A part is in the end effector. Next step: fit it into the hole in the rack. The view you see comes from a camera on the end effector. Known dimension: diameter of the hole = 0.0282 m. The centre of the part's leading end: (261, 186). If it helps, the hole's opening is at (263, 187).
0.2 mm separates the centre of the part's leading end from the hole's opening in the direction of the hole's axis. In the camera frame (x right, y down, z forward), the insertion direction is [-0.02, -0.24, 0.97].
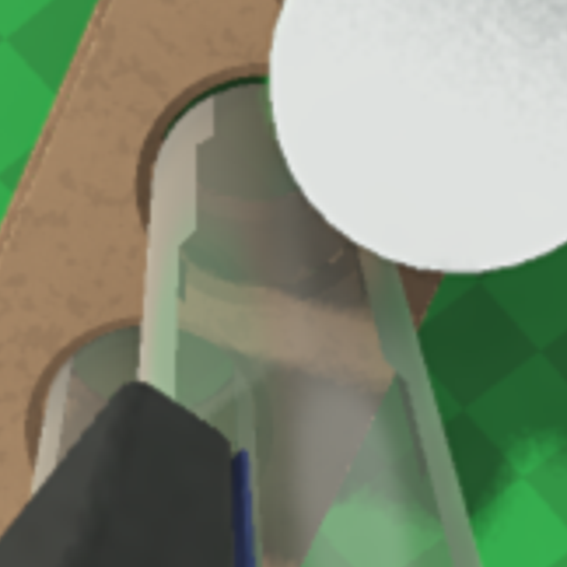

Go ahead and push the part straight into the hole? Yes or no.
Yes. It's lined up and straight, so slide it straight in.

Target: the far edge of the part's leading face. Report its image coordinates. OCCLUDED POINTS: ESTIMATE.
(270, 278)

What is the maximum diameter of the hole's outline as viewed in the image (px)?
224 px

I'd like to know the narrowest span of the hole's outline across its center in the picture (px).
212 px

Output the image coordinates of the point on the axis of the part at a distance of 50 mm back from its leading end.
(277, 343)

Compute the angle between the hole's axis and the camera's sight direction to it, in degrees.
18.4 degrees

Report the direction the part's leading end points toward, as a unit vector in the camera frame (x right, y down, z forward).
[-0.02, -0.24, 0.97]

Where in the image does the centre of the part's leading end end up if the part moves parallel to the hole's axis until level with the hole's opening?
(261, 186)

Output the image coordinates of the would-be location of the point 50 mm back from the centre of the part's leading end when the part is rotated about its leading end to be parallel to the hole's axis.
(276, 343)
